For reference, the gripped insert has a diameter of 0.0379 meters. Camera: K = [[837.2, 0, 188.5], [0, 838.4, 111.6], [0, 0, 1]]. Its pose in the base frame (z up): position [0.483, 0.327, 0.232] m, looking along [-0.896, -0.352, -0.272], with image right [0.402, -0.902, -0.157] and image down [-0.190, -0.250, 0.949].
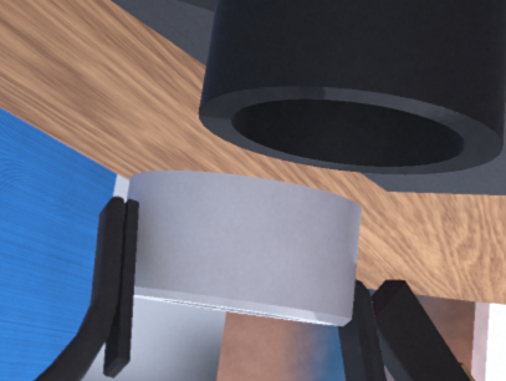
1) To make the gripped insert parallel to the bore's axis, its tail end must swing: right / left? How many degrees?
1 deg left
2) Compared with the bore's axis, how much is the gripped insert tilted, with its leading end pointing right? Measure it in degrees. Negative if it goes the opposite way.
-1
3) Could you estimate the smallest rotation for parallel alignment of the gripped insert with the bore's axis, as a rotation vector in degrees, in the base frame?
[-2, 1, 0]
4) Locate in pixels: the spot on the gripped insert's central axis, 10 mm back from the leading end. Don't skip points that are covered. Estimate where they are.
[236, 257]
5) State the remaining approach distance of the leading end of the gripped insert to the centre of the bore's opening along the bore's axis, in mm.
14 mm
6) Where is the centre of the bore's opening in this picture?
[344, 136]
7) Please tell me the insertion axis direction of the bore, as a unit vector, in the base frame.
[0.00, 0.00, -1.00]
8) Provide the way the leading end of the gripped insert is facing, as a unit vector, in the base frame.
[0.03, 0.03, -1.00]
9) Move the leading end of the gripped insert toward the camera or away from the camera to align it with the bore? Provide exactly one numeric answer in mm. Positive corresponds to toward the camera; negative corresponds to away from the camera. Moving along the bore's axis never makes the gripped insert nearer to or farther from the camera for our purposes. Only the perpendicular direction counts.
-7
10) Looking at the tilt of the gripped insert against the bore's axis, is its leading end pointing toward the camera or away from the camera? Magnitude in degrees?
2 deg toward
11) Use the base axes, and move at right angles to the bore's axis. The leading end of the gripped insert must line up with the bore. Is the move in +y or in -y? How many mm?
17 mm -y
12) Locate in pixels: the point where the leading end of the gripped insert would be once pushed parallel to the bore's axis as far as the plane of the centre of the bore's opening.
[255, 114]
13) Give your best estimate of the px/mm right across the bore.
5.9
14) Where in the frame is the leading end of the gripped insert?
[244, 195]
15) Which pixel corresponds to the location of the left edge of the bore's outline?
[231, 122]
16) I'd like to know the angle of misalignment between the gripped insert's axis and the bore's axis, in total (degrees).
2
